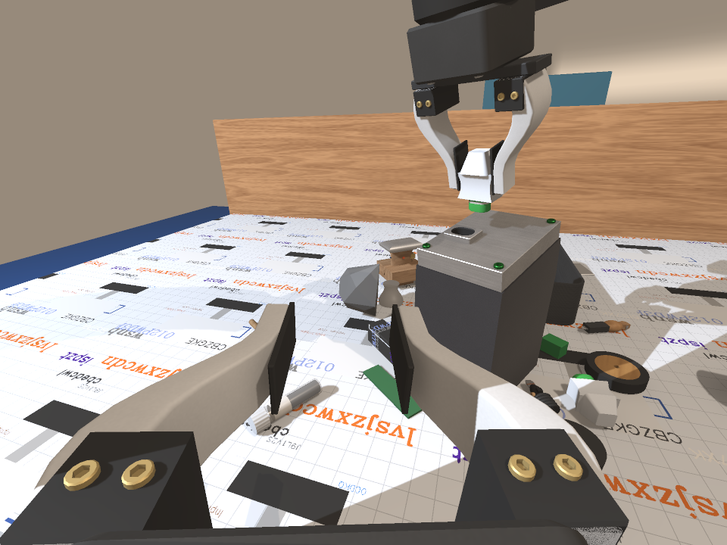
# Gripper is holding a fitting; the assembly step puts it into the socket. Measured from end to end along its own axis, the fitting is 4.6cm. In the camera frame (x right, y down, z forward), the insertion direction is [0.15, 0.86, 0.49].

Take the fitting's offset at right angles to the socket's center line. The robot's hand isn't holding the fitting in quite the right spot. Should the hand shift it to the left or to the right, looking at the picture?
It should shift it to the left.
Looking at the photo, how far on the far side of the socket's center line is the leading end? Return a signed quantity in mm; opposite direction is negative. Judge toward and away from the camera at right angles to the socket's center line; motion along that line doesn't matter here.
10
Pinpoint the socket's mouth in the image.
[462, 231]
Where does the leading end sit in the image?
[479, 209]
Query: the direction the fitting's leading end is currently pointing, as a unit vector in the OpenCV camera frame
[0.15, 0.86, 0.49]
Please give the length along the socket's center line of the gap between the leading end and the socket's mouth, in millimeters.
14 mm
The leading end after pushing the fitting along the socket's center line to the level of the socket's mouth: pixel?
[479, 225]
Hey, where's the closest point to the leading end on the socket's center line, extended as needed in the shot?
[462, 215]
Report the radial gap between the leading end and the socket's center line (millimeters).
17 mm
